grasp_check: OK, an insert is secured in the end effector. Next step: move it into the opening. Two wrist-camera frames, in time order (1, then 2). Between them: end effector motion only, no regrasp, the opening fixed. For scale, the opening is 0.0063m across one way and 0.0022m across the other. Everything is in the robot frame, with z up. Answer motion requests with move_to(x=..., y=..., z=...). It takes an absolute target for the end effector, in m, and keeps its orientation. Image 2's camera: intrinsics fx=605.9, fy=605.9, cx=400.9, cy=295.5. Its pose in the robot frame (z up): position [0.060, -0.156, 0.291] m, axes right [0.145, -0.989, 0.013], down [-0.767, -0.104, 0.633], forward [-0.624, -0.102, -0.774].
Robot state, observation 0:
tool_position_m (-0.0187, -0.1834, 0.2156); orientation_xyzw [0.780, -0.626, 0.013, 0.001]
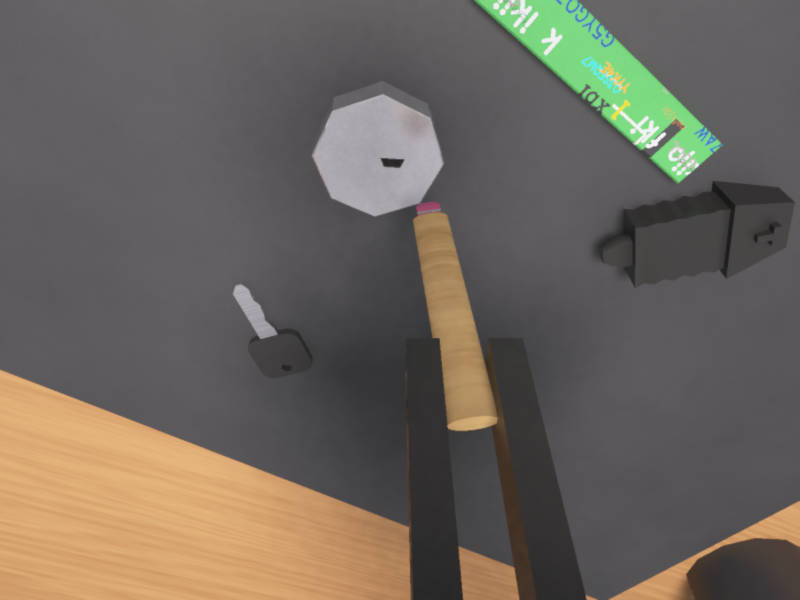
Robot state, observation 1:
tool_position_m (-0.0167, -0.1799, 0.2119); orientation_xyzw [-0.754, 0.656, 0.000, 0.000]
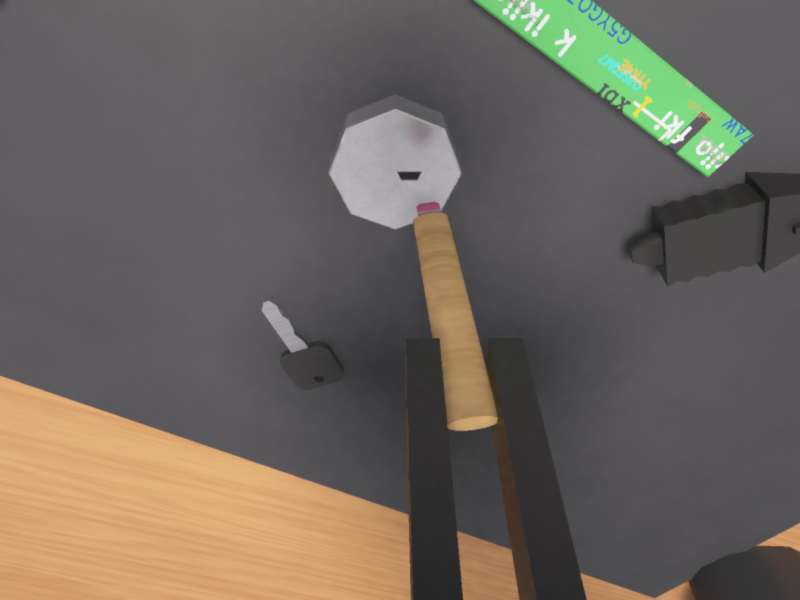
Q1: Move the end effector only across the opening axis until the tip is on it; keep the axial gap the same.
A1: move_to(x=-0.0188, y=-0.1760, z=0.2119)

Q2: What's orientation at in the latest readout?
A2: [-0.754, 0.656, 0.000, 0.000]

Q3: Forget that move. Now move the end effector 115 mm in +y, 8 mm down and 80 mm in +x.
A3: move_to(x=0.0633, y=-0.0649, z=0.2039)
